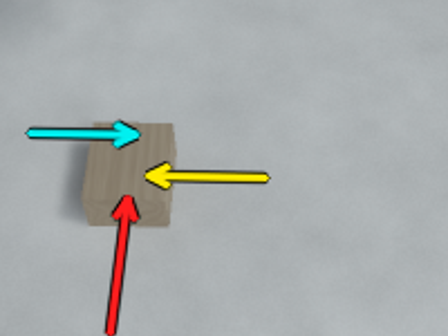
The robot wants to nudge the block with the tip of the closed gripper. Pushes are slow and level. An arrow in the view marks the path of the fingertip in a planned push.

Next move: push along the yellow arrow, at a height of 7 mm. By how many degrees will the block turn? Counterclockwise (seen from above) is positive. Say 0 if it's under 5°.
0

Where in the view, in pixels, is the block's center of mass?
(131, 174)

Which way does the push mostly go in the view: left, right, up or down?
left

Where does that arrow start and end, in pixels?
From (265, 178) to (149, 175)
